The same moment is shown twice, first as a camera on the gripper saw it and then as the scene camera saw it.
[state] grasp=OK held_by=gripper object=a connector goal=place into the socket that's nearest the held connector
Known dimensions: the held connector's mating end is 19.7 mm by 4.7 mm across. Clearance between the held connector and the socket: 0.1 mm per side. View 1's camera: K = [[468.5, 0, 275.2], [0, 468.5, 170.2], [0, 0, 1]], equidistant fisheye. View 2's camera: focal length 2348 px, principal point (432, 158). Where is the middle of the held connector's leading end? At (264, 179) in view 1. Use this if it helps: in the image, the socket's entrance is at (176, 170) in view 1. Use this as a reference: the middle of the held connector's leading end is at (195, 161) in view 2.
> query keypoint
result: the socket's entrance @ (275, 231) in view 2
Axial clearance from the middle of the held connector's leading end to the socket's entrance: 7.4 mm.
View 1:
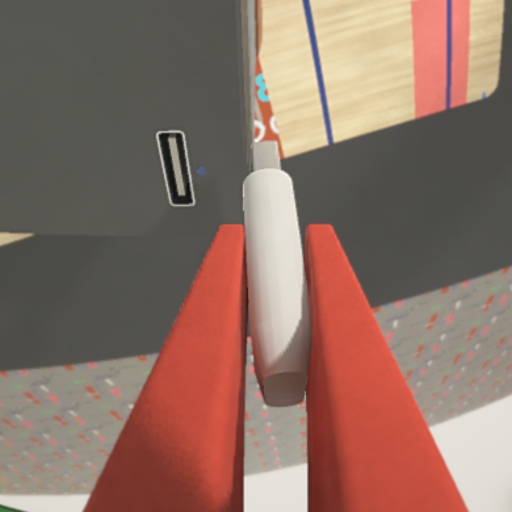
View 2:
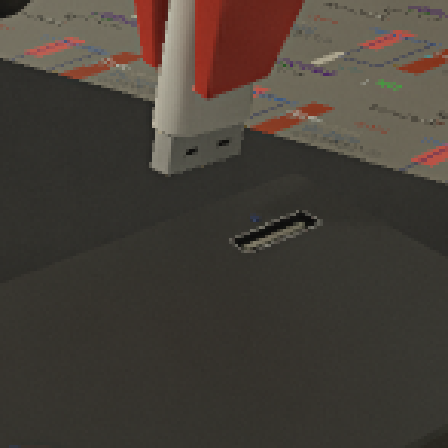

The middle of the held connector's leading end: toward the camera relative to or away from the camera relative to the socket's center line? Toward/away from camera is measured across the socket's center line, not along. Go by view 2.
away

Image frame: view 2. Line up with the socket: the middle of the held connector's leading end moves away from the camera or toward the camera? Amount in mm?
toward, 8.8 mm

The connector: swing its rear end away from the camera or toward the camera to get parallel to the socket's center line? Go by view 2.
toward

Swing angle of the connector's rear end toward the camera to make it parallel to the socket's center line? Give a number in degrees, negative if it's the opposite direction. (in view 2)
4.7
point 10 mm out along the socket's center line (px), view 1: (170, 204)
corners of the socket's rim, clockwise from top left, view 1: (157, 132), (182, 132), (193, 204), (172, 204)
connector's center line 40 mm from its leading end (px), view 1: (284, 384)
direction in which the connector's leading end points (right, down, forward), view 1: [-0.08, -0.70, 0.71]
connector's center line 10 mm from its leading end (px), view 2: (203, 111)
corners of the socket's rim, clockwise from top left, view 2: (228, 241), (301, 211), (320, 222), (248, 252)
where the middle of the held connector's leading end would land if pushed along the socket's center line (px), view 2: (190, 195)
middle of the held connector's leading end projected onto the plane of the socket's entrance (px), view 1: (264, 155)
